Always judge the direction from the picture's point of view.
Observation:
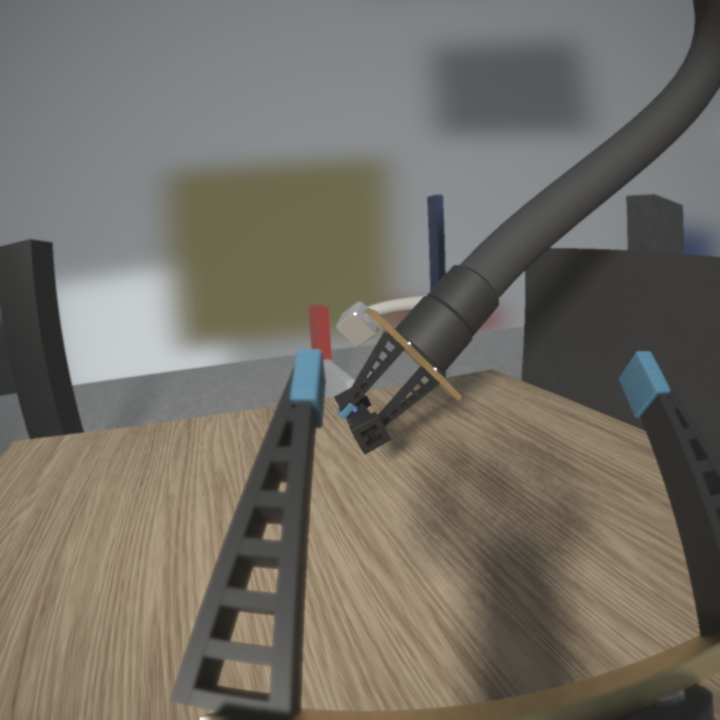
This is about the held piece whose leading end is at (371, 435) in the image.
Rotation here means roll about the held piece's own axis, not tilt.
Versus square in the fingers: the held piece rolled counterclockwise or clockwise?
Clockwise
